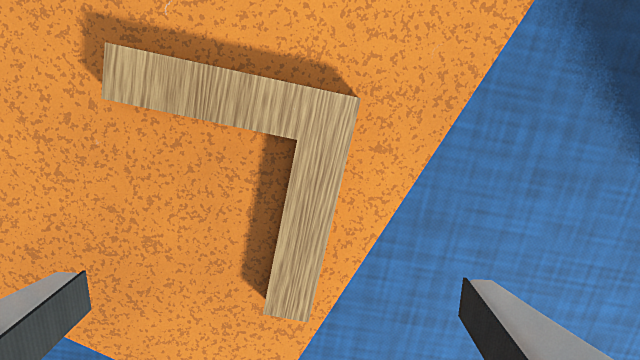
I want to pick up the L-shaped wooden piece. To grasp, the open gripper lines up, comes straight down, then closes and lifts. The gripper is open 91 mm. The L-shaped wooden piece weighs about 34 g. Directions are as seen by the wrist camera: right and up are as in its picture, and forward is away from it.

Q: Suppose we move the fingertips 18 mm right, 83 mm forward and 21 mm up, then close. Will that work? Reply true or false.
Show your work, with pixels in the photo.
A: Open fingertips: (237, 192) and (432, 196)
Their height above the table: 7 mm
Way in: clear.
The fingers overlap it by 5 mm from their tips.
Width at the pads: 23 mm
Once gripped, the pads press on it about 5° from head-on.
Weight: about 34 g
Center of mass: (267, 161), 27 mm horizontally from the middle of where it's gripped
The pads can hold that.
Answer: true

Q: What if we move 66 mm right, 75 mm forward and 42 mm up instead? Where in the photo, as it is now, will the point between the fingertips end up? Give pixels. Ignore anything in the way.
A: (442, 148)

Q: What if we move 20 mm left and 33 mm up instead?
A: (191, 160)

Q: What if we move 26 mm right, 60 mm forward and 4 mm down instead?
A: (355, 258)

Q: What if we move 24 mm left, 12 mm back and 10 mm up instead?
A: (154, 264)
